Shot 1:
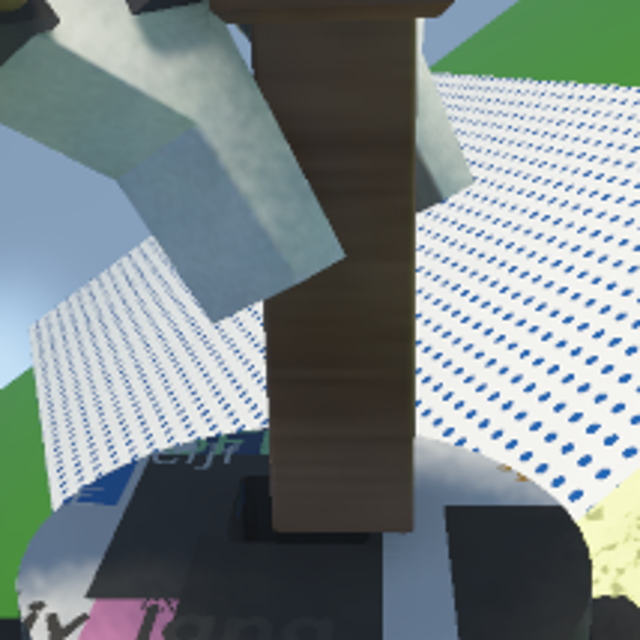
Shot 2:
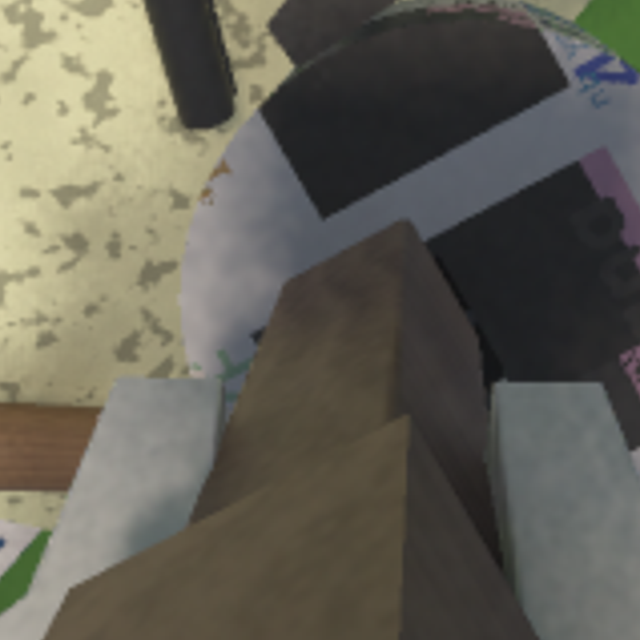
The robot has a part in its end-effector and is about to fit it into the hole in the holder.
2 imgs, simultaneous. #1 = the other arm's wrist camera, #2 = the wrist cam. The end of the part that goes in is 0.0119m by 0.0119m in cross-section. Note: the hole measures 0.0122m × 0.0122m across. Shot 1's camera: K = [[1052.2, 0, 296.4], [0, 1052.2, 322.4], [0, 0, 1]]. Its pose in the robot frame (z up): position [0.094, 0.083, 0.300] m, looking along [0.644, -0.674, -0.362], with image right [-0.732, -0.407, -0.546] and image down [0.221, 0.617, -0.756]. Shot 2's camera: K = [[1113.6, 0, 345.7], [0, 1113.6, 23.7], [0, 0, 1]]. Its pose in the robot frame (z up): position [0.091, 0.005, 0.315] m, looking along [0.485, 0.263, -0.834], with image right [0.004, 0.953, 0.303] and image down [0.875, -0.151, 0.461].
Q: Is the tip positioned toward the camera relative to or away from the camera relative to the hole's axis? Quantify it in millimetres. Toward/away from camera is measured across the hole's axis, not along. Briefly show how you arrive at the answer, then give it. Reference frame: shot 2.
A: Shot 2: tip at (379, 314), hole at (407, 350)
Shot 1: tip at (345, 497), hole at (300, 507)
Let g be the gap along the axis, d the offset away from shot 2's camera, and s the offset to the right in shot 2
s ≈ -2.5 mm
In shot 2 it looks -2.6 mm out along the axis: 0.38 g + 0.93 d + 0.03 s = -2.6
In shot 1 it looks 0.7 mm out along the axis: 0.88 g + 0.31 d - 0.37 s = 0.7
Solving: g = 0.8 mm, d = -3.0 mm
=> 3.0 mm toward
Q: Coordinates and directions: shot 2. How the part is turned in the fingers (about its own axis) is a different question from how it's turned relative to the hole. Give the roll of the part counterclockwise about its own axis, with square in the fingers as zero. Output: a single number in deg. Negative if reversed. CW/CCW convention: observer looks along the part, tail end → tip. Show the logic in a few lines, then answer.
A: Across its tip, its midline runs from (315, 348) to (445, 279)
Square in the fingers, that would run from (305, 311) to (454, 316)
So it's rolled about 30° counterclockwise
=> 30
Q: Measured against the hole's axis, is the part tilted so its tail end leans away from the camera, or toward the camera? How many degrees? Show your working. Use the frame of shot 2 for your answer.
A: If it were straight, the part would be seen about 20° from end-on
It's seen about 20° from end-on
Its tail end leans 20 - 20 = 0°
=> 0°
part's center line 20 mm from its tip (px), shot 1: (341, 281)
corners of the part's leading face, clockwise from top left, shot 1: (284, 466), (410, 467), (414, 533), (271, 531)
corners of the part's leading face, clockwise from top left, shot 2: (278, 284), (408, 215), (481, 344), (352, 411)
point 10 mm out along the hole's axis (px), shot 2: (404, 405)
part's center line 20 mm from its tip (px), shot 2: (365, 429)
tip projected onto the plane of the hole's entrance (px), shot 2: (380, 310)
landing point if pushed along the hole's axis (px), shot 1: (345, 506)
